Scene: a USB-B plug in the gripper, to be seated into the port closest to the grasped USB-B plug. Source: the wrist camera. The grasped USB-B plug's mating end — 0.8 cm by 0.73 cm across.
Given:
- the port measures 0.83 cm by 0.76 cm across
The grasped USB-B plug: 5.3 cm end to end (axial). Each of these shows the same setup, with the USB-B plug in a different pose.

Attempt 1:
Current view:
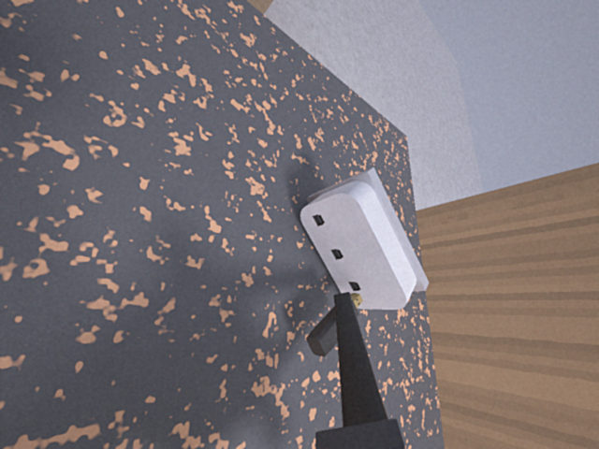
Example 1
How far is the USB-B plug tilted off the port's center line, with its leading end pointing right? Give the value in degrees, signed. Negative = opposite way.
5
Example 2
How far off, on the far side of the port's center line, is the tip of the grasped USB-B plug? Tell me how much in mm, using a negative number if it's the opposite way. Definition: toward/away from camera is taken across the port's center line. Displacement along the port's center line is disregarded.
2
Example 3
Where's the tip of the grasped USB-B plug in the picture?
[357, 297]
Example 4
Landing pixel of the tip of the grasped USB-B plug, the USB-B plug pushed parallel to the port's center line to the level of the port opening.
[361, 292]

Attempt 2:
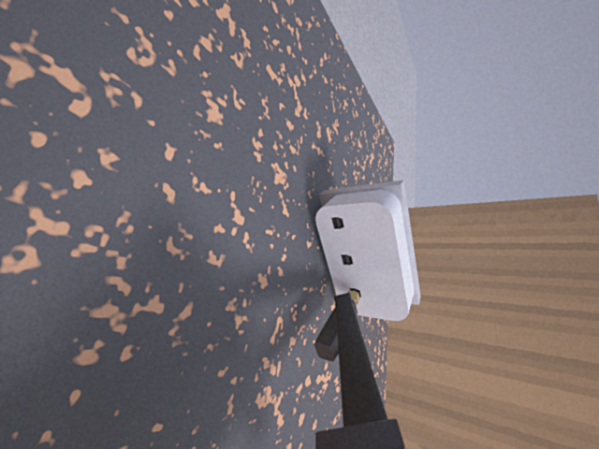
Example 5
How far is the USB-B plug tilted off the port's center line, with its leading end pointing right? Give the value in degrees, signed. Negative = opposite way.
0
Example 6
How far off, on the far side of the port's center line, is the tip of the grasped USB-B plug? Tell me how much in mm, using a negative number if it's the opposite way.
0
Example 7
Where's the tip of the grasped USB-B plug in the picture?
[354, 295]
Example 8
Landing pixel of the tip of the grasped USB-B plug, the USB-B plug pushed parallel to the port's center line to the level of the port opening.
[355, 293]

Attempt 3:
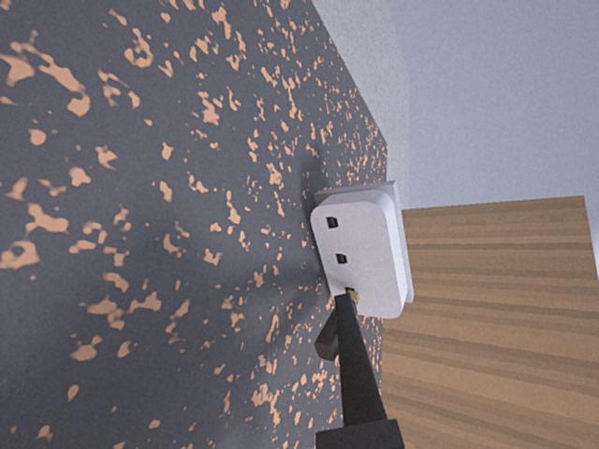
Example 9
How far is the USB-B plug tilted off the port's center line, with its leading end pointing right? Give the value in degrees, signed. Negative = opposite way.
1
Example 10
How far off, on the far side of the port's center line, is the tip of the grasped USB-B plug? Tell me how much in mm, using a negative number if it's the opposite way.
-2
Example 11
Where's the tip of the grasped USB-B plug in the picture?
[354, 295]
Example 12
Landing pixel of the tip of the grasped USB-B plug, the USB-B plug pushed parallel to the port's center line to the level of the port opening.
[355, 292]

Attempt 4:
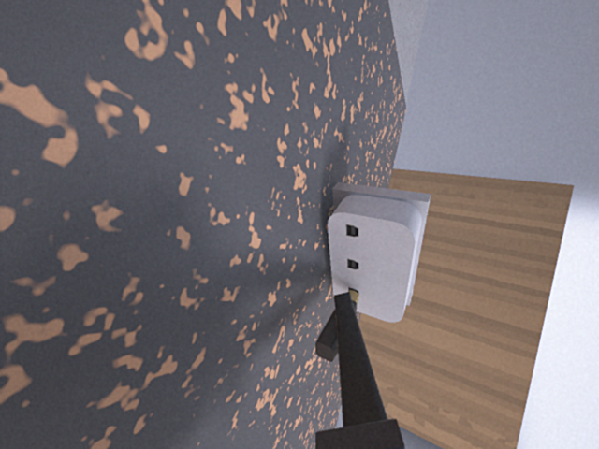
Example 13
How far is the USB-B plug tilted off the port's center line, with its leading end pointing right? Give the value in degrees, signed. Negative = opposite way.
2
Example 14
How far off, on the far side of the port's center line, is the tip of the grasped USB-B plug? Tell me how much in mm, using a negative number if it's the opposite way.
0
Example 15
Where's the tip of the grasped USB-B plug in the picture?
[354, 295]
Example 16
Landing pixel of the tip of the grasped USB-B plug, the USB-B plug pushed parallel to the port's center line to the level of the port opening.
[355, 292]

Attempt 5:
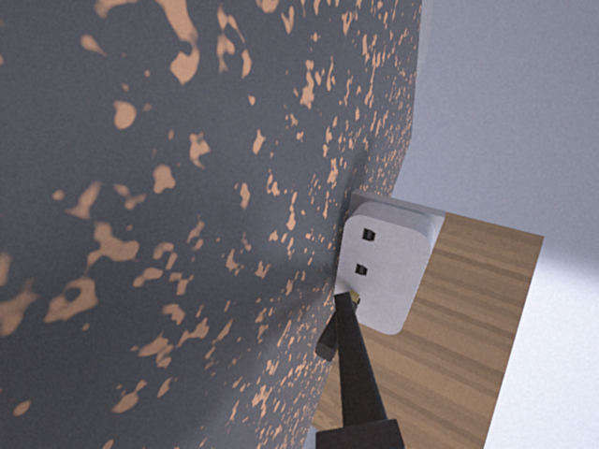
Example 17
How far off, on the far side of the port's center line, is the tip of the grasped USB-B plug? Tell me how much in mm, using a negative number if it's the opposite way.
-4
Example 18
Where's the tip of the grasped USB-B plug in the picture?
[354, 295]
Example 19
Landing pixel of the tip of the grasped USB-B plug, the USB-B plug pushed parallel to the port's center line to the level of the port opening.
[354, 294]

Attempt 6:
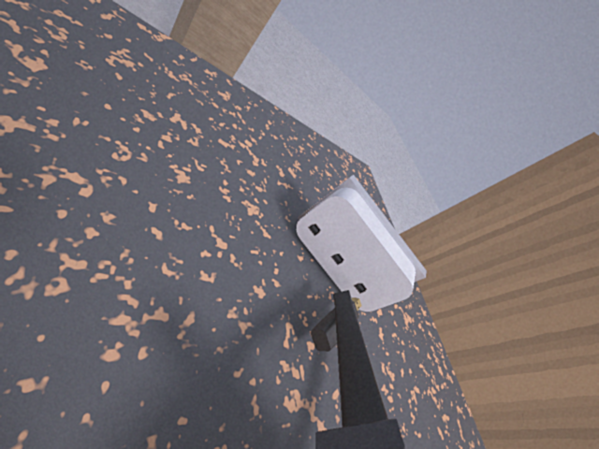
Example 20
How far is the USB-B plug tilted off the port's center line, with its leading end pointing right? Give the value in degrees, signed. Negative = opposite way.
11
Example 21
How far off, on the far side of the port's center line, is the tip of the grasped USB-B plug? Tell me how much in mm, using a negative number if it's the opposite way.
4
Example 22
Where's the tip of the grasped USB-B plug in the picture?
[356, 302]
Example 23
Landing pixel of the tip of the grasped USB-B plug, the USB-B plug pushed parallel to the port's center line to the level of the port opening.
[360, 292]
